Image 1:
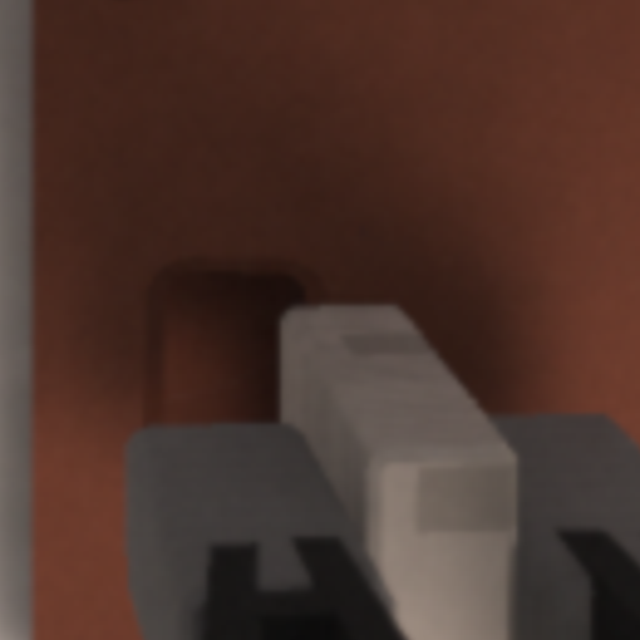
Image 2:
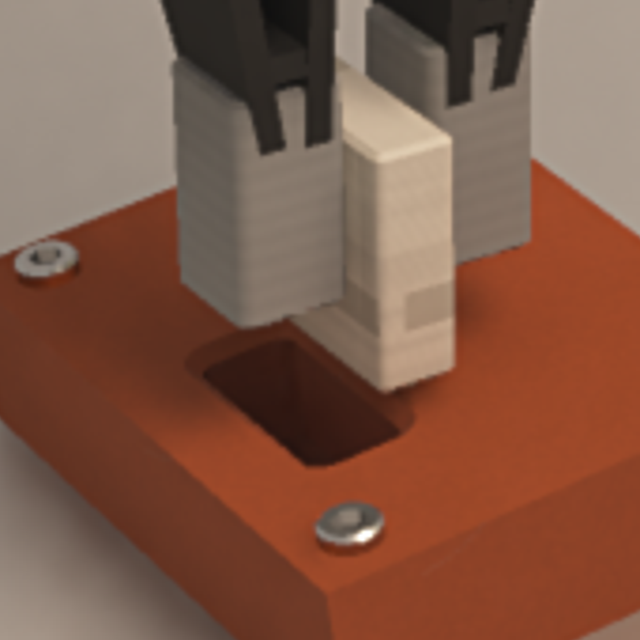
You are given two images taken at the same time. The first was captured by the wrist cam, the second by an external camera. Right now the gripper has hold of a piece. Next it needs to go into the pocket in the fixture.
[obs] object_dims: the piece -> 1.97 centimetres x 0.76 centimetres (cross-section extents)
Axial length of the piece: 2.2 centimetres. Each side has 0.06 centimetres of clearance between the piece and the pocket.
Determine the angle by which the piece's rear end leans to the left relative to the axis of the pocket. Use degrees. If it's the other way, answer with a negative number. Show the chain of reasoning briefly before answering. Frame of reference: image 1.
Leading end at [340, 454]
20 mm back along its center line: [431, 611]
If it were straight, that would be at [383, 608]
The difference has a component of 46.7 px to the right
At about 19.55 px/mm, that's 46.7 / 19.55 = 2.4 mm
Its rear end leans asin(2.4 / 20) = 7° that way, so its leading end points to the left
Answer: -7

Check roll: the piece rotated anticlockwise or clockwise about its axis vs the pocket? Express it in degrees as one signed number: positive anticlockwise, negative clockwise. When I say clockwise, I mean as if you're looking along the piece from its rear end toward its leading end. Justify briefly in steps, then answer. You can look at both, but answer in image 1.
Across its leading end, its midline runs from [288, 456] to [392, 452]
Matched to the pocket, that would run from [288, 455] to [392, 454]
So it's rolled about 1° anticlockwise
Answer: +1

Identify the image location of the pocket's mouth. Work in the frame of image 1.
[234, 436]

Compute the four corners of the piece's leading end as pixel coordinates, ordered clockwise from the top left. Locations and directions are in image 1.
[288, 313], [393, 310], [391, 592], [289, 595]

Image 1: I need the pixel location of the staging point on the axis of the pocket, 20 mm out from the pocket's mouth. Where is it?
[258, 583]

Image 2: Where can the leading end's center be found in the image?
[358, 337]

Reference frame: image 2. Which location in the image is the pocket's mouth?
[299, 390]

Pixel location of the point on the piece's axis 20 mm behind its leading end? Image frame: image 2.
[354, 124]

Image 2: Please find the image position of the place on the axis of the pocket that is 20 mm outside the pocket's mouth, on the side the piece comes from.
[266, 186]

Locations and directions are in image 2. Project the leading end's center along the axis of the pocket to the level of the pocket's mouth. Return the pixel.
[362, 362]

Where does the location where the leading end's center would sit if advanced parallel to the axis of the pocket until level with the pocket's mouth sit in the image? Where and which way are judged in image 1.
[335, 438]

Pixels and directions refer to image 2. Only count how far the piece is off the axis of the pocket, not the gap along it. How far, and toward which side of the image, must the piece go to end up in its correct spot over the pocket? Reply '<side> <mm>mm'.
left 5.6mm
